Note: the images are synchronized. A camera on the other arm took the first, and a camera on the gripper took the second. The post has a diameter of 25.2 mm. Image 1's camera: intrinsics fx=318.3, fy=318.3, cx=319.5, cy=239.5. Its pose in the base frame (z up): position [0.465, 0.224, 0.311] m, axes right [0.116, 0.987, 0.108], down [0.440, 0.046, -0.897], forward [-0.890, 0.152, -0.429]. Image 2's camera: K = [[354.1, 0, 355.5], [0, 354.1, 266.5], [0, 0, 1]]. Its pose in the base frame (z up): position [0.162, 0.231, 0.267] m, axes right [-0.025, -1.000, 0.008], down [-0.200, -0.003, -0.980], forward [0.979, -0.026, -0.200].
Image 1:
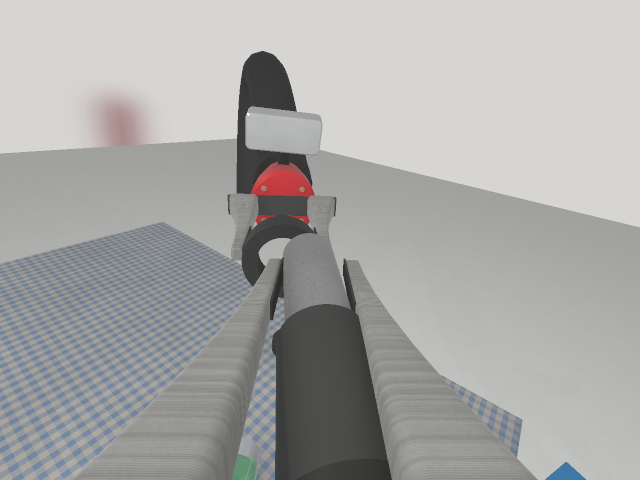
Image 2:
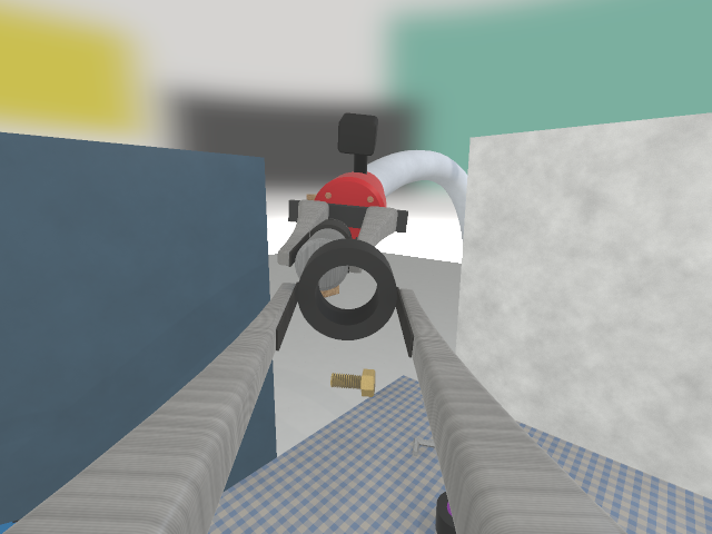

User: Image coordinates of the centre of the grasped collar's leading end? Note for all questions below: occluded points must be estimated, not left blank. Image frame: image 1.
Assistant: (282, 262)
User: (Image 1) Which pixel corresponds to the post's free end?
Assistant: (307, 253)
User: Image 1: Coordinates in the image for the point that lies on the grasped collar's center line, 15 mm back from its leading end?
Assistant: (282, 251)
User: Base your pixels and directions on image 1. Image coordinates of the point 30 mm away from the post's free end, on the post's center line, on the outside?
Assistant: (303, 228)
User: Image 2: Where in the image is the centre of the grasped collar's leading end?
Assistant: (347, 282)
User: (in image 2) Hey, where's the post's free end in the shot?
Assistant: (321, 265)
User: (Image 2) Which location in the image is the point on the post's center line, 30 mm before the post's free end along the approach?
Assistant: (315, 279)
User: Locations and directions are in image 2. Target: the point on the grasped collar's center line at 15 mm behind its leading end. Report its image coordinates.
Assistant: (347, 295)
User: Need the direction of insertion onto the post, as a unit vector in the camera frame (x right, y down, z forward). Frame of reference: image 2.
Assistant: [-0.02, -0.19, 0.98]
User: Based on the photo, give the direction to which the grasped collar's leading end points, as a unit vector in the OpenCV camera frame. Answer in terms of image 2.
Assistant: [0.00, -0.31, 0.95]
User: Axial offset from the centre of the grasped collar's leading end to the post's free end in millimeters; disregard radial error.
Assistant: 2.9 mm
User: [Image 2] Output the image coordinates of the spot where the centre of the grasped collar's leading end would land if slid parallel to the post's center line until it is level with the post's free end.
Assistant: (347, 281)
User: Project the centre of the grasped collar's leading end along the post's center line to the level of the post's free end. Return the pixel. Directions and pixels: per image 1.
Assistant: (282, 265)
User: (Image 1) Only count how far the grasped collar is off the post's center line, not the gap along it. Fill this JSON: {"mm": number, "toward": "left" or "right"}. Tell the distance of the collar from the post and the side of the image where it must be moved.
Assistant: {"mm": 13.3, "toward": "right"}
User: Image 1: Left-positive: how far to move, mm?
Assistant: -13.3 mm
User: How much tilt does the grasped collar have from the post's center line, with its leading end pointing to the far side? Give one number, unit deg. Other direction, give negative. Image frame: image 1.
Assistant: -8
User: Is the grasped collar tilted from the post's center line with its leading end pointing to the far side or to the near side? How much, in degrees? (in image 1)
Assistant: Near side, 8 degrees
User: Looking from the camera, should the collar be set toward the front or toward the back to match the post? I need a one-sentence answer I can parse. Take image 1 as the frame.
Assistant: It should be set toward the front.
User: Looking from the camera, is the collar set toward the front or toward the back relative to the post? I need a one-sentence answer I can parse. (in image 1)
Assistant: It is set toward the back.
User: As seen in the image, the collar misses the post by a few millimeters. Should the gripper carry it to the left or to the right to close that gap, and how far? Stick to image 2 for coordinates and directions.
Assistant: To the left, 12.2 mm
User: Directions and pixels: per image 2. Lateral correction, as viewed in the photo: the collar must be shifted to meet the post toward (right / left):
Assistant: Left
